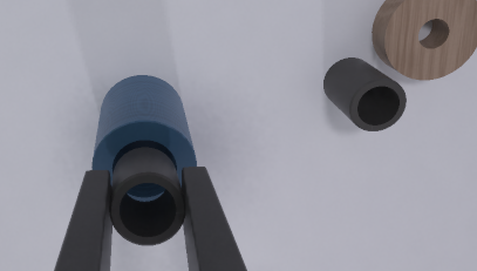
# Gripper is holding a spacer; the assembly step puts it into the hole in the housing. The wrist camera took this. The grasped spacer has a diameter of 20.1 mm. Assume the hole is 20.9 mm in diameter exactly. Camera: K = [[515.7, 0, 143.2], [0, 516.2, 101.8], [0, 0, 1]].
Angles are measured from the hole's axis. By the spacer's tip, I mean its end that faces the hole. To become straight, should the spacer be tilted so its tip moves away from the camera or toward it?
It should be tilted so its tip moves toward the camera.

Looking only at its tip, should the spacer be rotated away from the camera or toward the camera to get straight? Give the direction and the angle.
Toward the camera, 12°

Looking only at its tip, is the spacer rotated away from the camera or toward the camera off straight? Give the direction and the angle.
Away from the camera, 12°
